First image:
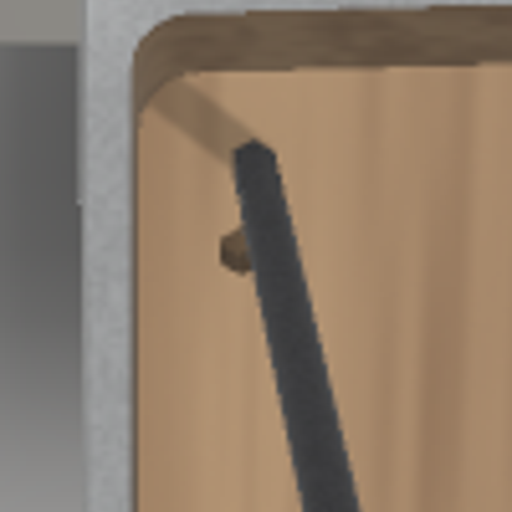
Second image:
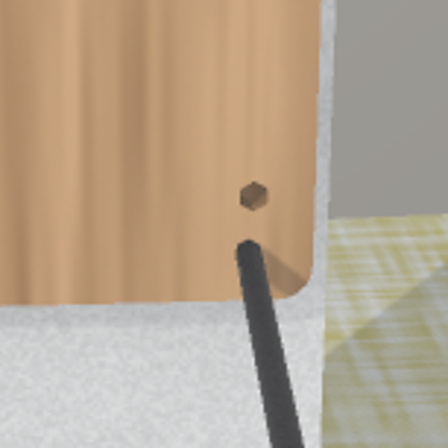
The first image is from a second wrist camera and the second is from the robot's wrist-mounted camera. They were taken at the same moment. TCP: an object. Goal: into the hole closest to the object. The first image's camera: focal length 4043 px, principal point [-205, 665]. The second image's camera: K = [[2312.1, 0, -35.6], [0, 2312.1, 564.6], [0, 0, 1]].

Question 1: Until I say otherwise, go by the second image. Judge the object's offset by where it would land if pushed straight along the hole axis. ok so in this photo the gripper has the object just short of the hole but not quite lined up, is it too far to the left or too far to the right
too far to the left
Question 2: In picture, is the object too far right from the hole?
No
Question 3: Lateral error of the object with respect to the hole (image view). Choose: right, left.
Left
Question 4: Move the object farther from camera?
No
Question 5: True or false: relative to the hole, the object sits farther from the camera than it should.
True
